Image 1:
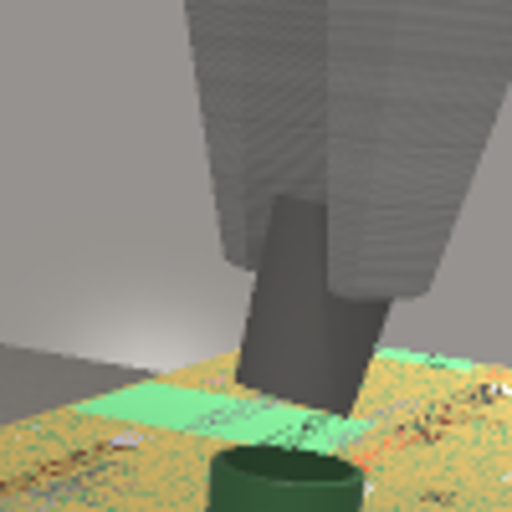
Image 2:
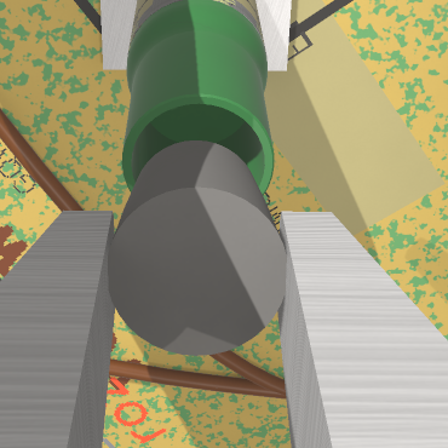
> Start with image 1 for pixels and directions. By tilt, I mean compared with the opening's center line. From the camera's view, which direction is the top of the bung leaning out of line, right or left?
Right
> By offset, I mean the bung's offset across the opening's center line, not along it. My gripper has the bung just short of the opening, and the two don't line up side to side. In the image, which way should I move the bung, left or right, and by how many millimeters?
Right, 1 mm
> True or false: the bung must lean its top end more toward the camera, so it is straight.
True
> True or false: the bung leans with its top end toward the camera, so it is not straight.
False
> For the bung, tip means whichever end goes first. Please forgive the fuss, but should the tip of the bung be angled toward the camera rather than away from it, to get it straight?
No
